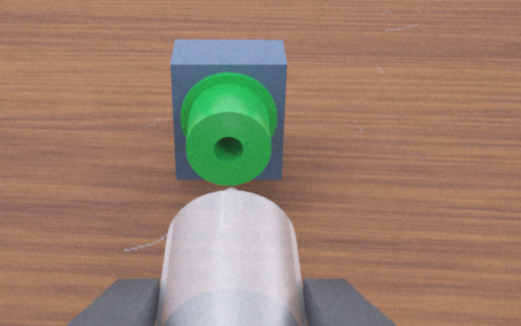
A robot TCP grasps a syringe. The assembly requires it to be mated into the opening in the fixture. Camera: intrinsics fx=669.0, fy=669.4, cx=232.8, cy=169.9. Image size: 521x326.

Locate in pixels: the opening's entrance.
(228, 149)

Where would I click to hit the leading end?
(231, 194)

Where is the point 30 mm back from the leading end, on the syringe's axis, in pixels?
(231, 301)

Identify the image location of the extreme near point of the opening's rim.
(228, 136)

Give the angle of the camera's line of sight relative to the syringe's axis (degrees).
34 degrees

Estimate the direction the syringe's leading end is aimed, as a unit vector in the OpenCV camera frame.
[0.00, -0.53, 0.85]

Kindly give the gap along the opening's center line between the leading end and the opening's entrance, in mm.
12 mm

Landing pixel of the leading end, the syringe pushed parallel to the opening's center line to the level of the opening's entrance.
(231, 163)

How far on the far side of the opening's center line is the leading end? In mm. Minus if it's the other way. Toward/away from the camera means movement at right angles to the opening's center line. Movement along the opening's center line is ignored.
3

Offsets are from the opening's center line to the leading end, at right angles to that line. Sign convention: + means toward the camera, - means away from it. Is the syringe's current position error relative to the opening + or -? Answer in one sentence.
The error is -.

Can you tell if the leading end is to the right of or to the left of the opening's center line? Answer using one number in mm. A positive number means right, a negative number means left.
1
